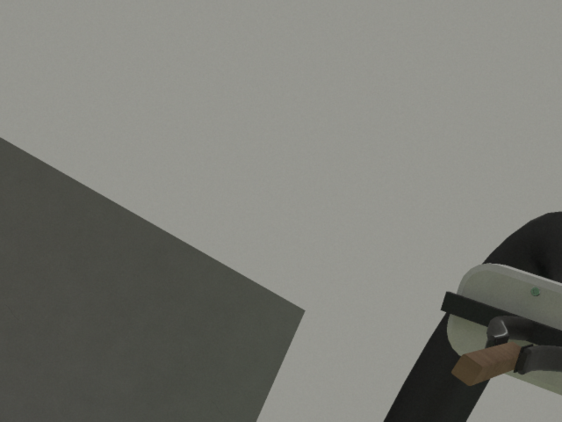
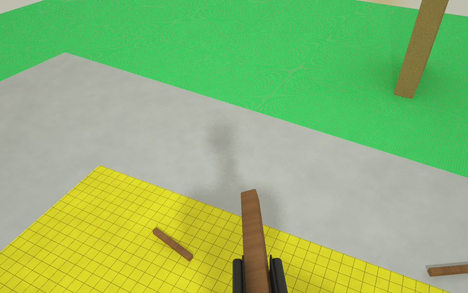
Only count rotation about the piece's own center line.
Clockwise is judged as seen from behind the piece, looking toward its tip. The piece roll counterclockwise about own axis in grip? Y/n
yes
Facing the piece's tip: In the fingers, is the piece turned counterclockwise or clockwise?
clockwise
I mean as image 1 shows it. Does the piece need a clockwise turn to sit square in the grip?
no
